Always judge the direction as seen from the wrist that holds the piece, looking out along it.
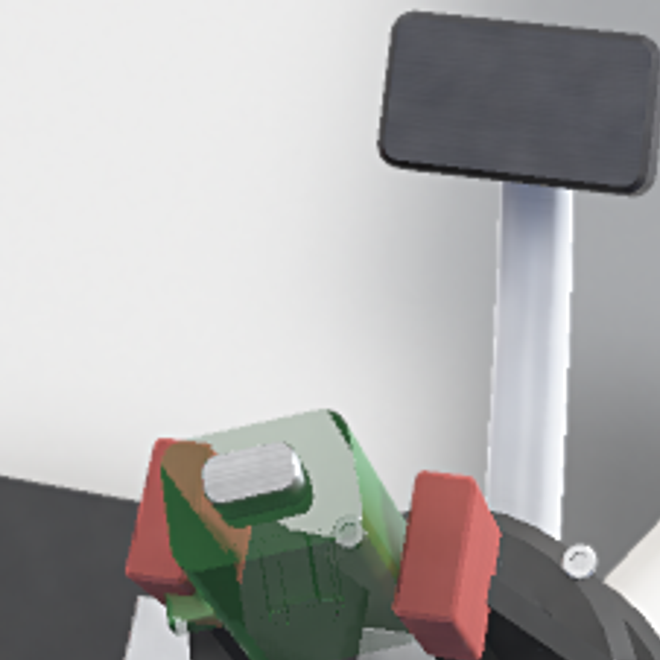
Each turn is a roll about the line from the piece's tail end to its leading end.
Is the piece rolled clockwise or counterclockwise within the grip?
clockwise
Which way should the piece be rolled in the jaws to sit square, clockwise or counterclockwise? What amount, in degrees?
counterclockwise, 20.4 degrees
